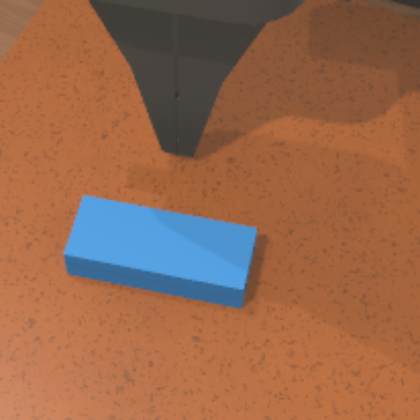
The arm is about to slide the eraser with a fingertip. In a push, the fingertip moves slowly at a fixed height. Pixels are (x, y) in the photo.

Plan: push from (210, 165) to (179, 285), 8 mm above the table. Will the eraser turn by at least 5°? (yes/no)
yes
